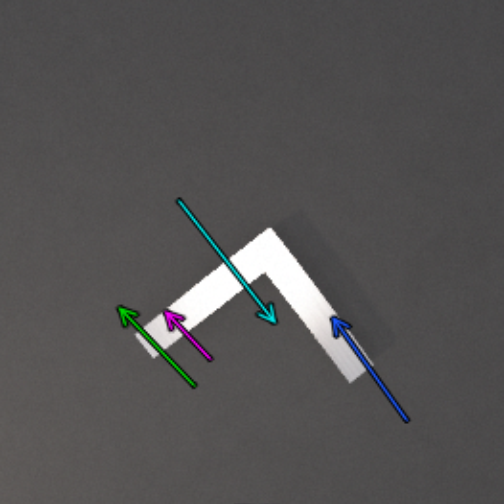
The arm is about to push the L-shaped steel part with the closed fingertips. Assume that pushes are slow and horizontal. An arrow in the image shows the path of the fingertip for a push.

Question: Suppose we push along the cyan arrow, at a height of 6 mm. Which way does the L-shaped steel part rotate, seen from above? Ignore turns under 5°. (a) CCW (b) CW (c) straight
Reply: c

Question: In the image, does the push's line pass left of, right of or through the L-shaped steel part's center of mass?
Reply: Through it

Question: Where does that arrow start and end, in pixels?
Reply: From [179, 201] to [274, 321]
